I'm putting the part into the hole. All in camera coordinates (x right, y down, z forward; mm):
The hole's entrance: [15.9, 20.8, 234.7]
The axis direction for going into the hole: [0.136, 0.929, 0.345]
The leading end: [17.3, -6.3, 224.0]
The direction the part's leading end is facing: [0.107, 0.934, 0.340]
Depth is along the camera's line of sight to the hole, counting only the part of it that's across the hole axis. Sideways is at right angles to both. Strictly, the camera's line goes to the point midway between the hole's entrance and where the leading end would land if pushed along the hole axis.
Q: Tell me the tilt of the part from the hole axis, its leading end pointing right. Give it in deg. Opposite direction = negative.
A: -2
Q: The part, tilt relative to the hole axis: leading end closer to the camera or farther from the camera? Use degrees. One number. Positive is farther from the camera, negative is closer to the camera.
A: 0
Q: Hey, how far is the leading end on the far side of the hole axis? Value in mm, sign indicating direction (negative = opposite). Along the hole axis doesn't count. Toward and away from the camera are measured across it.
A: -0.5
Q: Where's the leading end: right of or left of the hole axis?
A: Right
